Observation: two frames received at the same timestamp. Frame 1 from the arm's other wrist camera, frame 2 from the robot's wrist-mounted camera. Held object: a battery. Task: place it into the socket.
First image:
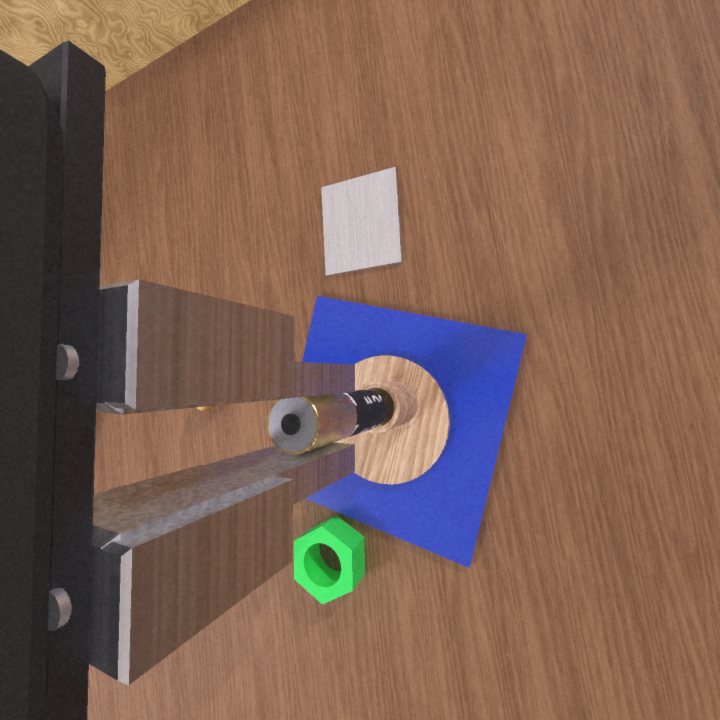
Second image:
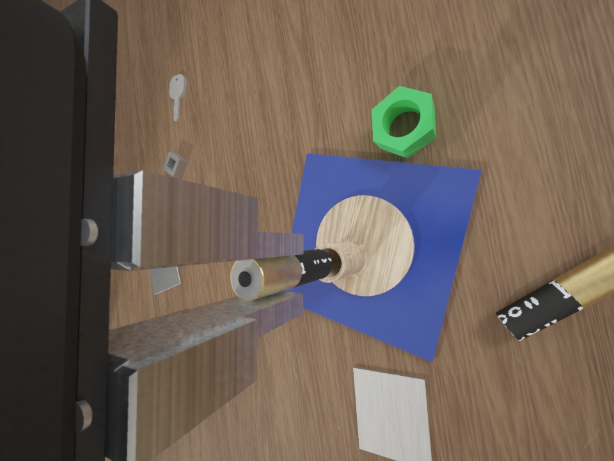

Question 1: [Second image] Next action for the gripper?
It's lined up and straight, so slide it straight in.
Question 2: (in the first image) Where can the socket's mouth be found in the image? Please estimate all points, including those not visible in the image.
(374, 407)
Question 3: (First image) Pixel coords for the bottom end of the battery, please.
(367, 409)
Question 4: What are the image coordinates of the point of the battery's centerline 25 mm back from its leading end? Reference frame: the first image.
(345, 413)
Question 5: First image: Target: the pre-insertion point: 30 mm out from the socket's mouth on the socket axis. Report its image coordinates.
(350, 411)
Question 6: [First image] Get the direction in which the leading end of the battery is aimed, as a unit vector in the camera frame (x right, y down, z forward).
[0.37, 0.06, 0.93]
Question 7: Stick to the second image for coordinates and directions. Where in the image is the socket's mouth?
(326, 263)
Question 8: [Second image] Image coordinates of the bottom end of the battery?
(318, 263)
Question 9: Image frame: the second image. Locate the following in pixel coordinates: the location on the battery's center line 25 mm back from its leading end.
(297, 268)
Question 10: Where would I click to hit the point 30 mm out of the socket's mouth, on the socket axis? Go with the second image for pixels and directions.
(302, 267)
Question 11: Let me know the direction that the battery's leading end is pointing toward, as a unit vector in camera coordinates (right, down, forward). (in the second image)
[0.50, 0.01, 0.87]
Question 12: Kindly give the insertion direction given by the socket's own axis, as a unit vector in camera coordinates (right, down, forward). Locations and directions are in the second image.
[0.50, 0.01, 0.87]
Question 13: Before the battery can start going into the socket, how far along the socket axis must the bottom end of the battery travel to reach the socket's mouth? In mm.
10.6 mm
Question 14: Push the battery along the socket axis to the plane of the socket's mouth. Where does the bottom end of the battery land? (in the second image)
(326, 262)
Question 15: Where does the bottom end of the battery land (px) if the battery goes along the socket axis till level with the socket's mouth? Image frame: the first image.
(374, 408)
